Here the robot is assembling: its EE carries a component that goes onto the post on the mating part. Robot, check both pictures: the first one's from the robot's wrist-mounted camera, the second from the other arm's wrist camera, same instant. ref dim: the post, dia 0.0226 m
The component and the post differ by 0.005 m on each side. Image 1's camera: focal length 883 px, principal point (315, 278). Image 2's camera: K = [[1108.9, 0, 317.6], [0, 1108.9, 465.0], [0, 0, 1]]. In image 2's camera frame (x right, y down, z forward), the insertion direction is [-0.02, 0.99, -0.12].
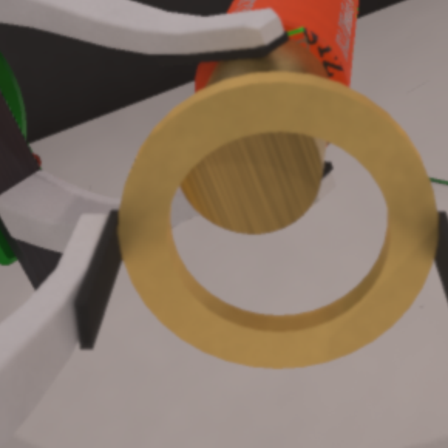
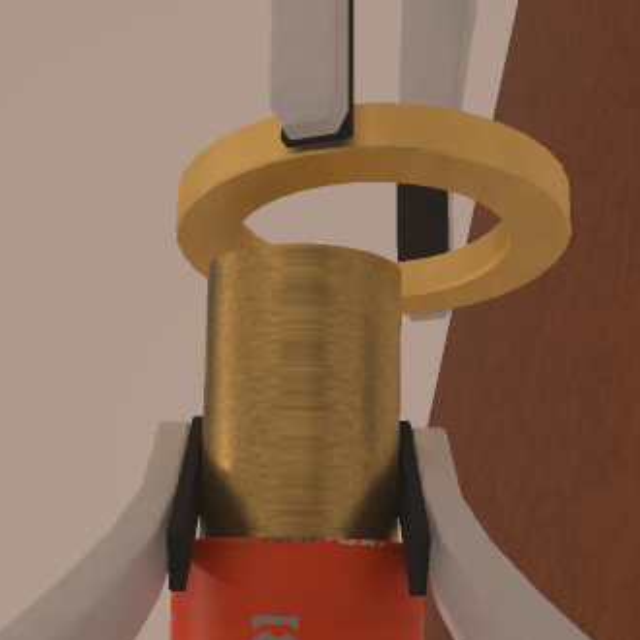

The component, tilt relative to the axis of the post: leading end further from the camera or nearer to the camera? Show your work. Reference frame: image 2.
Leading end at (371, 247)
10 mm back along its center line: (371, 171)
If it were straight, that would be at (372, 167)
The difference has a component of 3.5 px further from the camera
At about 3.21 px/mm, that's 3.5 / 3.21 = 1.1 mm
Its back end leans asin(1.1 / 10) = 6° that way, so its leading end points nearer to the camera
So: Nearer

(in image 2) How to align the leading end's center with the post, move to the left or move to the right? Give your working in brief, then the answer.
Leading end at (371, 247), post at (304, 274)
Gap along the axis ≈ 4.4 mm
Pushed straight on, it lands at (371, 282)
Its miss has a component of 66.5 px to the right
Scale that way ≈ 8.49 px/mm
Offset = 66.5 / 8.49 = 7.8 mm
So: Left

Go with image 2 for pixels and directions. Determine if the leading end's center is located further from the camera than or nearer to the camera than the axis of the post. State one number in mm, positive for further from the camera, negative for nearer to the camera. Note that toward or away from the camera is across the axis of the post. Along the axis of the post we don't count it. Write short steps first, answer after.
Image 2: leading end at (371, 247), post at (304, 274)
Image 1: leading end at (279, 223), post at (248, 169)
Let g be the gap along the axis, d the offset away from image 2's camera, and s the offset to the right in image 2
s ≈ 7.8 mm
In image 2 it looks 3.4 mm out along the axis: 0.96 g - 0.29 d + 0.01 s = 3.4
In image 1 it looks 6.9 mm across the axis (right is positive): 0.83 d + 0.56 s = 6.9
Solving: g = 4.4 mm, d = 3.1 mm
So: 3.1

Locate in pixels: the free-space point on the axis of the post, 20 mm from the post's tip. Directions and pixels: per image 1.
(228, 232)

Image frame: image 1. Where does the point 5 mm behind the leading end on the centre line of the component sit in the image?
(279, 237)

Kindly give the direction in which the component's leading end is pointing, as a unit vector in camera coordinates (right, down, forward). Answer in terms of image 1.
[-0.03, -0.49, 0.87]

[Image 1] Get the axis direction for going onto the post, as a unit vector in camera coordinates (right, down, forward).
[0.07, -0.52, 0.85]

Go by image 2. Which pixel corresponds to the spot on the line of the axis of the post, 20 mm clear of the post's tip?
(308, 110)

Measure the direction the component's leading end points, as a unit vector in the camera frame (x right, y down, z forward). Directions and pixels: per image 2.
[-0.01, 0.97, -0.23]

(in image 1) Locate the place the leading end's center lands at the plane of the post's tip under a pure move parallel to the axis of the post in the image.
(282, 209)

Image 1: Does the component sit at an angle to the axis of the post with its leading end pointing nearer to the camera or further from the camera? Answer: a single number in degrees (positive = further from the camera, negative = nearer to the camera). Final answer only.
4
